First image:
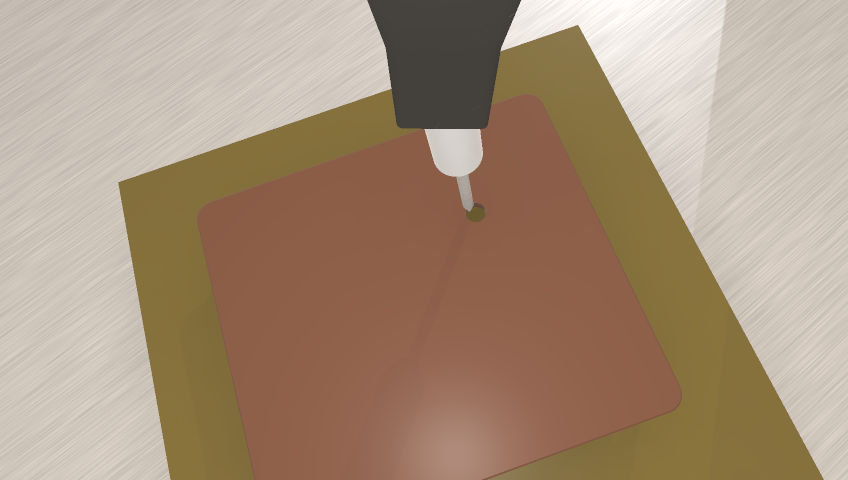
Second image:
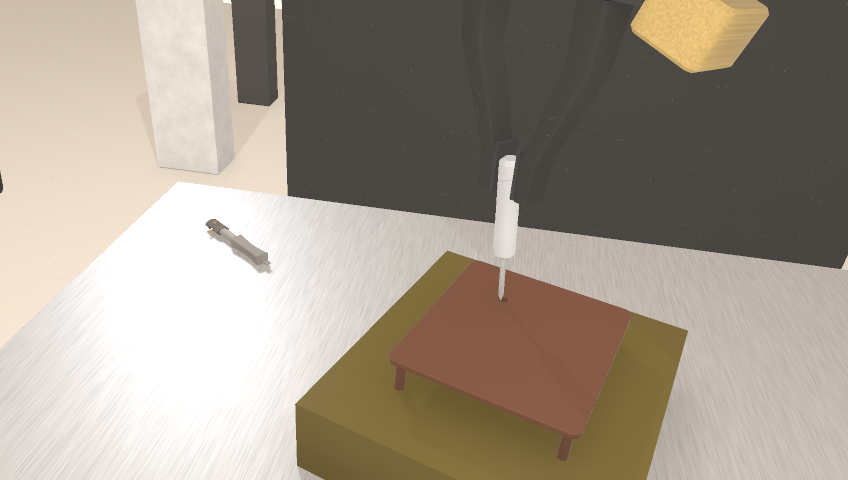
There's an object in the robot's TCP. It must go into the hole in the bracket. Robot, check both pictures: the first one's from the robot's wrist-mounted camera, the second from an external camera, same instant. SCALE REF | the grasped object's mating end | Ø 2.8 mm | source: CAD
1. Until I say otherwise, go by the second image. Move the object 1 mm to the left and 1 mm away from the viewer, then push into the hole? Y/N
No. That move goes the wrong way. Tilt the object's tail end 4° to the right and 2° away from the viewer, pivoting on its leading end. Shift the object 1 mm to the right and 1 mm away from the viewer. Then guide it straight in.
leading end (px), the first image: x=469, y=210
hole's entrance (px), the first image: x=475, y=212
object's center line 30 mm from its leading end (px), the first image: x=457, y=153
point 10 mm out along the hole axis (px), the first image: x=475, y=197
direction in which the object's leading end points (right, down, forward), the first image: [0.16, 0.35, 0.92]
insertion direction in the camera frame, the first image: [0.08, 0.32, 0.94]
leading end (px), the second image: x=500, y=300
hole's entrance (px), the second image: x=503, y=300
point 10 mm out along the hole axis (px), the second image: x=505, y=284
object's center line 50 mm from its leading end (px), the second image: x=506, y=216
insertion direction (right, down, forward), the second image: [-0.08, 0.86, 0.51]
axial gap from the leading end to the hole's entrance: 0 mm
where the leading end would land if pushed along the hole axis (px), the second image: x=500, y=300
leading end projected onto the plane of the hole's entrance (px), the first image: x=469, y=211
